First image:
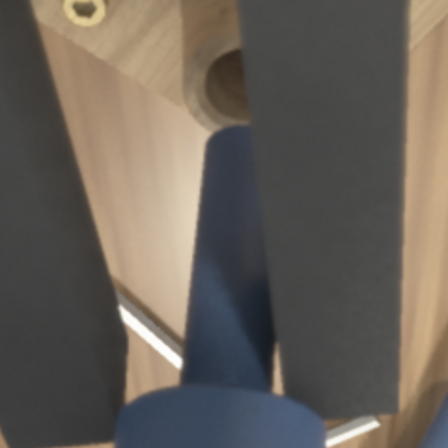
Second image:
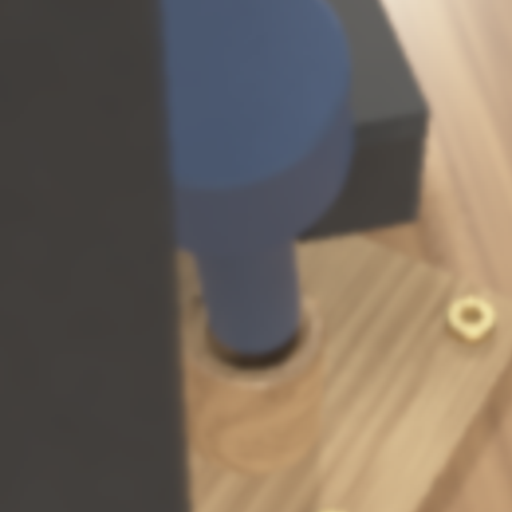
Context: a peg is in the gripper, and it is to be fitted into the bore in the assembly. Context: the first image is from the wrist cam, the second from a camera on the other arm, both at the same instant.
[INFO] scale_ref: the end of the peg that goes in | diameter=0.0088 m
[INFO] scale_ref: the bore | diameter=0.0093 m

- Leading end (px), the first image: (246, 148)
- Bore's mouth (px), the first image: (247, 89)
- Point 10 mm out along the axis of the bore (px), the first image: (251, 145)
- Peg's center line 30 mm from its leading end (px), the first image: (224, 410)
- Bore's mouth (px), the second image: (253, 326)
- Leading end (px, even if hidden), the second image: (254, 310)
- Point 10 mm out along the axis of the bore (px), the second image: (253, 258)
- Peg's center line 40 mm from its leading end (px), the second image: (219, 90)
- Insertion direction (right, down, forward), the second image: [0.05, 0.60, 0.80]
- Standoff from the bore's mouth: 6 mm
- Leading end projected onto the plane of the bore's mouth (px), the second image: (253, 352)
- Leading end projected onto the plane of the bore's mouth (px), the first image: (243, 114)

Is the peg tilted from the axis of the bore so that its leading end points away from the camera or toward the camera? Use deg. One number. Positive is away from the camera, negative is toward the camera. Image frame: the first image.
-15

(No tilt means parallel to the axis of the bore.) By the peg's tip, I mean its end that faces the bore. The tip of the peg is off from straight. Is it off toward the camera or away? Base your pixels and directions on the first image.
toward

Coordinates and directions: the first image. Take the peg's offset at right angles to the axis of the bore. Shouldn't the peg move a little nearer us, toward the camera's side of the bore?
Yes

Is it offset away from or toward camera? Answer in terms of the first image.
Away

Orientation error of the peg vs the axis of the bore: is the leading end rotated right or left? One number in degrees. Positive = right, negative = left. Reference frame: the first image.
+7

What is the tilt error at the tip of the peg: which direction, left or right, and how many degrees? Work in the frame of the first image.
Right, 7°
